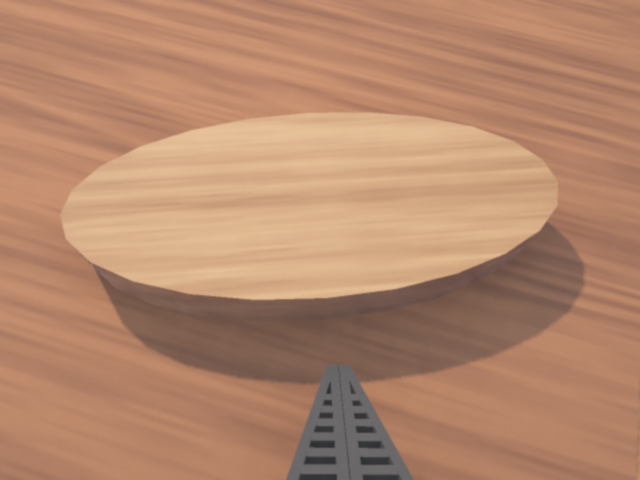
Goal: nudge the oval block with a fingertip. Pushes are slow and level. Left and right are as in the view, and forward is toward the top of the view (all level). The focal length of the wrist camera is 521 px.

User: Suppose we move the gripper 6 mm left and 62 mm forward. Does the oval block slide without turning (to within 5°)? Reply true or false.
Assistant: true
